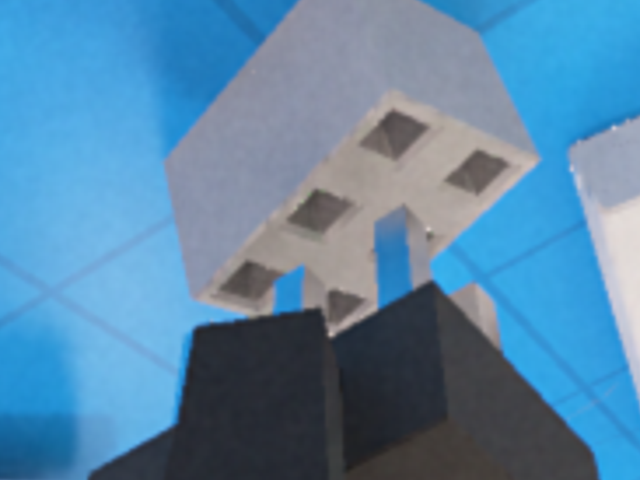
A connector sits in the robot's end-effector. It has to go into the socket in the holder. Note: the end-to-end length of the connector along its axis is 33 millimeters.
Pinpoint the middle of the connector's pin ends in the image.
[337, 319]
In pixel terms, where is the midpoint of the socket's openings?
[364, 233]
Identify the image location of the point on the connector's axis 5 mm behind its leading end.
[337, 353]
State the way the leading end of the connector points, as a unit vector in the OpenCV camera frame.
[0.00, -0.59, 0.81]
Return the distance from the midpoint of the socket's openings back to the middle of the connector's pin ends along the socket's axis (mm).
8.8 mm
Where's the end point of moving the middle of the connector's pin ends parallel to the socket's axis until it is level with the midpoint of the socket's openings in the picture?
[317, 253]
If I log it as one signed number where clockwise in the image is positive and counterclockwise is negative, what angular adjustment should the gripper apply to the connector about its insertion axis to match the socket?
-15°
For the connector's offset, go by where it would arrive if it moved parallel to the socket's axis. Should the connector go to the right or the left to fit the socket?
It should go to the right.
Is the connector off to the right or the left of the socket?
It's off to the left.
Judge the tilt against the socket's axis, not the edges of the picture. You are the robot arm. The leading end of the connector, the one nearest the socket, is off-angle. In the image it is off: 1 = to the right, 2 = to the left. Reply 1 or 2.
1
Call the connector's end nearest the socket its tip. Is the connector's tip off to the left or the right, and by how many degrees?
The right, 10°
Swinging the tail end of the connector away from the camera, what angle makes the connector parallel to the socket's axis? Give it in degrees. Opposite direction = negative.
14
